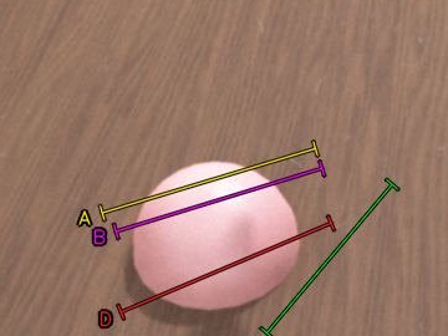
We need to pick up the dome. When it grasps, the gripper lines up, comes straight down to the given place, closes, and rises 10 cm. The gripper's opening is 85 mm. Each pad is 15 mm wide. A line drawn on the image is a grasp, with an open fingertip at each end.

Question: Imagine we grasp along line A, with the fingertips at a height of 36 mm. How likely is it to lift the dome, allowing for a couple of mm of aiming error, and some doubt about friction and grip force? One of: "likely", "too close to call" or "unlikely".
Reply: unlikely
